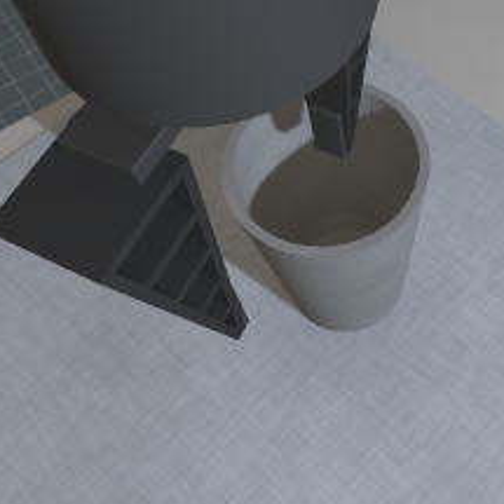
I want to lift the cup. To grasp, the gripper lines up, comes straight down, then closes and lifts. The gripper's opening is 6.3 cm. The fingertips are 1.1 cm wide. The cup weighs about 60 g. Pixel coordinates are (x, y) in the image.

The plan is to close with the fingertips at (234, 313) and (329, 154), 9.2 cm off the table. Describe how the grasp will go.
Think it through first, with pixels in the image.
Way in: clear.
The fingers overlap it by 0.3 cm from their tips.
Width at the pads: 0.4 cm
Once gripped, the pads press on it about 5° from head-on.
Weight: about 60 g
Center of mass: (338, 228), 3.3 cm horizontally from the middle of where it's gripped
The pads can hold that.
Answer: It's held firmly, and lifts cleanly.
